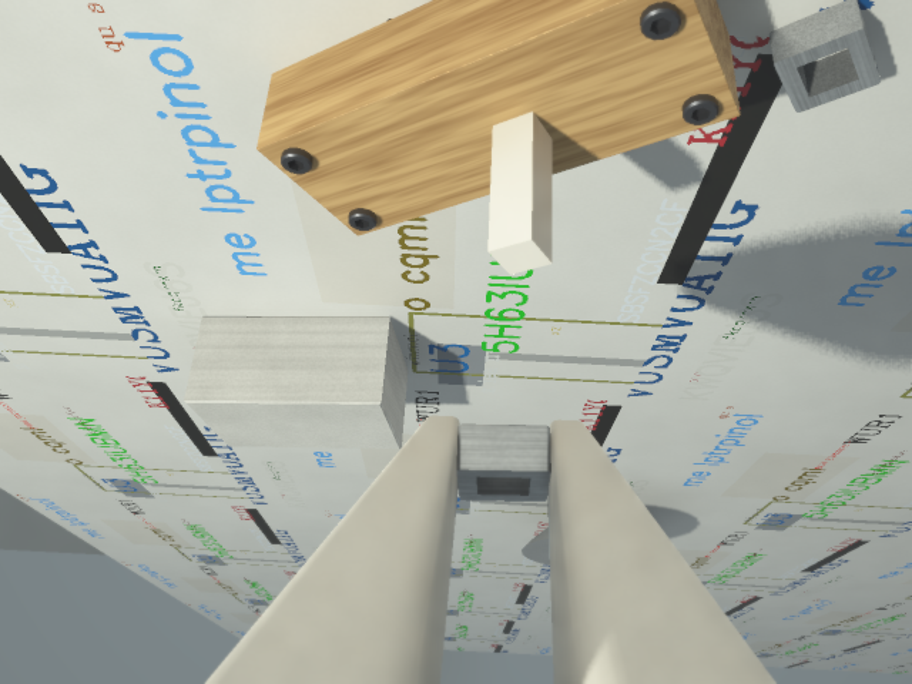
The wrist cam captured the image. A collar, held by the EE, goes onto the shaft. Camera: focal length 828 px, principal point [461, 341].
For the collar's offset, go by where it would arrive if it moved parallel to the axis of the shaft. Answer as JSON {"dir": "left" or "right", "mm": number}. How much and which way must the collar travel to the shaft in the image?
{"dir": "right", "mm": 2.2}

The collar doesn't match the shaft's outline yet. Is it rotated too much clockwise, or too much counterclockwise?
It's rotated too much clockwise.

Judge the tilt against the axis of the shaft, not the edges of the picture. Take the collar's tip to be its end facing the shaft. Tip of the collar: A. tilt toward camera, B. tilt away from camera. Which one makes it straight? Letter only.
A

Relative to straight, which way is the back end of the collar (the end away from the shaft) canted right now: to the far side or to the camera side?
Camera side

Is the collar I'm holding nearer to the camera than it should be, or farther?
It's farther than it should be.
